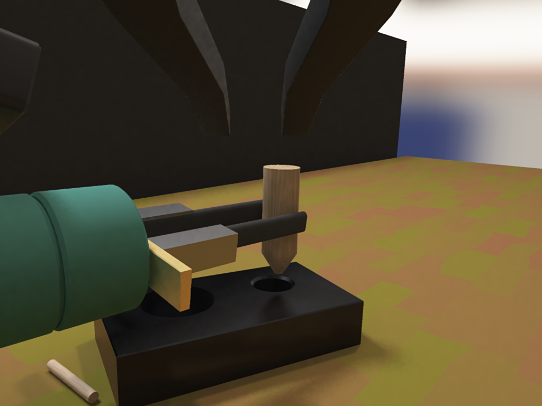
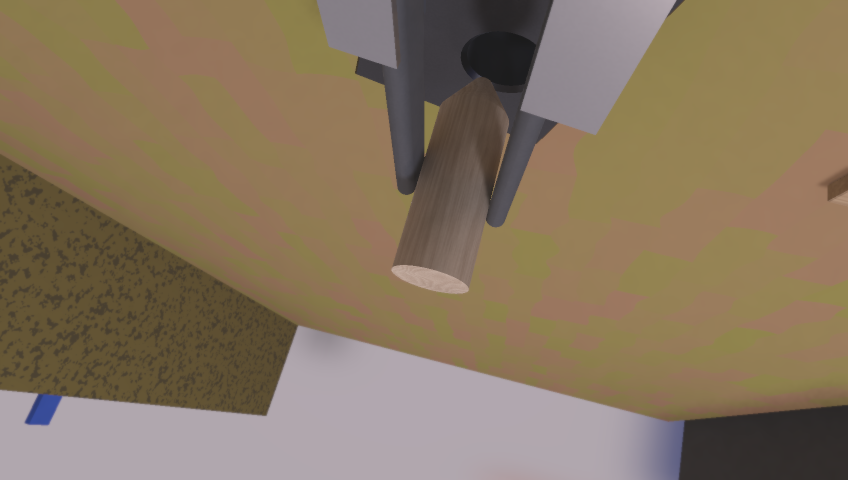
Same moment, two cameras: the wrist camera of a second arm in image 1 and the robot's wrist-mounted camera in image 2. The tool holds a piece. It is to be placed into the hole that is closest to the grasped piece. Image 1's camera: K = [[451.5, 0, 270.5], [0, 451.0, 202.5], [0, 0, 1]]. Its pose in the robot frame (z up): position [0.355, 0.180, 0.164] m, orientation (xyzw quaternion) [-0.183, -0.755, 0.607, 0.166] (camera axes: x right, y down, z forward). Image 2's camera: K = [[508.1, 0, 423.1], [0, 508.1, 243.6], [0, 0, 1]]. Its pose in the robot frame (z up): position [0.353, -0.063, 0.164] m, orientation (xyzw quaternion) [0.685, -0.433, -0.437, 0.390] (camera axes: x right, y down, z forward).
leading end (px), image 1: [278, 272]
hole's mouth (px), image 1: [272, 283]
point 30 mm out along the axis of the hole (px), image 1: [274, 245]
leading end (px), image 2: [483, 82]
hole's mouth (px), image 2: [503, 64]
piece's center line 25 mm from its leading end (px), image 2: [467, 139]
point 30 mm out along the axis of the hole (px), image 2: [486, 131]
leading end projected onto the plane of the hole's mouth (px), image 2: [489, 61]
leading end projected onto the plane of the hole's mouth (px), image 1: [278, 285]
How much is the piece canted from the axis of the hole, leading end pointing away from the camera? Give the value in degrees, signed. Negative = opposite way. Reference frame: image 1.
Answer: -0.2
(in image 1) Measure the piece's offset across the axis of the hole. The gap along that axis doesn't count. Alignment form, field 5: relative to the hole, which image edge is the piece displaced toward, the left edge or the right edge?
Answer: Right edge
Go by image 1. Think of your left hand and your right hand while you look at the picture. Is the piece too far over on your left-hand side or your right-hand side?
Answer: It's too far over on the right-hand side.
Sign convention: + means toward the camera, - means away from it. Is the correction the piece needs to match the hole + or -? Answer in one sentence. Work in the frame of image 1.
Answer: The correction is -.
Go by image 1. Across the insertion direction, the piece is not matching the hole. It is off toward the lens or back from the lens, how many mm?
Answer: Toward the lens, 4.0 mm.
